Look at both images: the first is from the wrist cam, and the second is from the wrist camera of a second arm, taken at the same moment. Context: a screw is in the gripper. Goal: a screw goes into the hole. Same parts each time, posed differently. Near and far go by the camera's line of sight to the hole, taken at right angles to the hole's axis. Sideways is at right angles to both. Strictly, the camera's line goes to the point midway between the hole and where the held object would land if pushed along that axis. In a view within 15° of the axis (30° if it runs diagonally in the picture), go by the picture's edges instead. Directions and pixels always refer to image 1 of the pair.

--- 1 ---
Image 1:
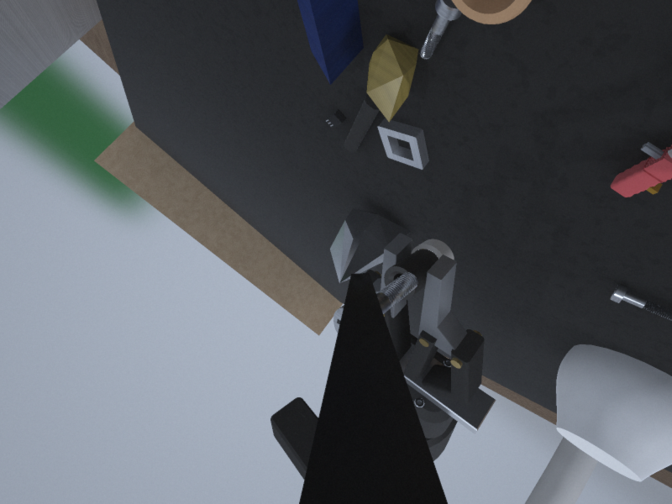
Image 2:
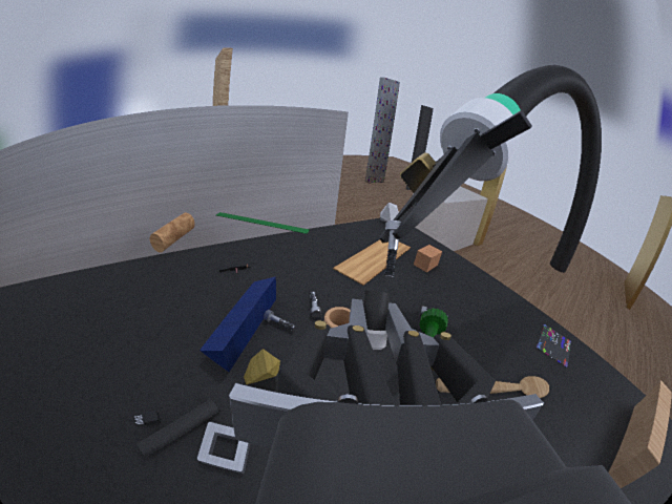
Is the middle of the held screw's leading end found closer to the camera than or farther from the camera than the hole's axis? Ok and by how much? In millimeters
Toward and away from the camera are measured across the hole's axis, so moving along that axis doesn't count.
13 mm closer
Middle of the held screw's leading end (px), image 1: [409, 280]
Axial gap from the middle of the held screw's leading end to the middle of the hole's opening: 10 mm

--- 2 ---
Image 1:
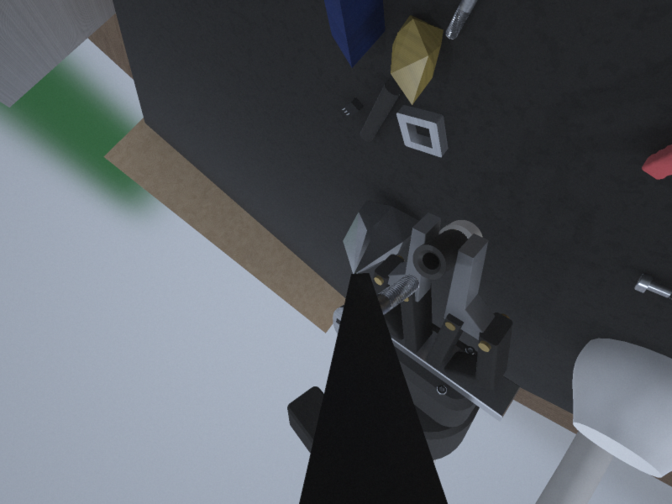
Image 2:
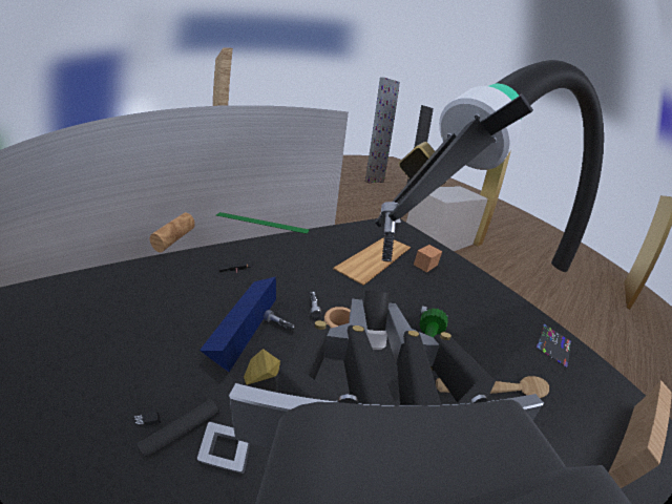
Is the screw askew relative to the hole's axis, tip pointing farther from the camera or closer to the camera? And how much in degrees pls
0°
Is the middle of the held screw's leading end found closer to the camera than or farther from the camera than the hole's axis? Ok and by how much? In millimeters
2 mm closer
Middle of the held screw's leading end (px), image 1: [411, 282]
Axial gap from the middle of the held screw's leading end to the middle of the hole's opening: 17 mm
